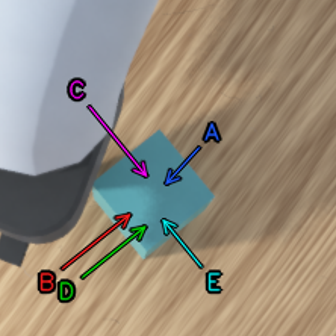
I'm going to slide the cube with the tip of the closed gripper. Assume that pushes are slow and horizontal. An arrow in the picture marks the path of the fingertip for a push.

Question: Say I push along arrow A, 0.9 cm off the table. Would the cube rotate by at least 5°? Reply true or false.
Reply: false
